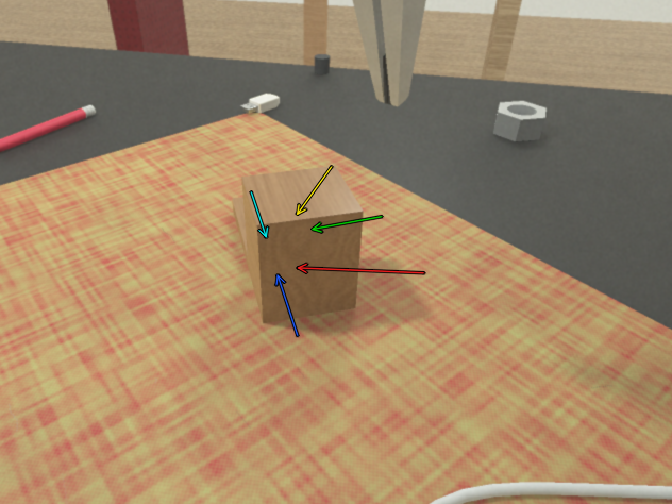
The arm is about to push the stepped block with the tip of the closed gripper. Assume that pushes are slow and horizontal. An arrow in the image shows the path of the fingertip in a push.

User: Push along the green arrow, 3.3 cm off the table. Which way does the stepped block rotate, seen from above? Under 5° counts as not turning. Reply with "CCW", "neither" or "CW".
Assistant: neither

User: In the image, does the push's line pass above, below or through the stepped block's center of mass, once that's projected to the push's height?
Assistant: Through it

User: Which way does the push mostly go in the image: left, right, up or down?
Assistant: left

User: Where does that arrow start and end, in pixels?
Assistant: From (381, 216) to (312, 229)
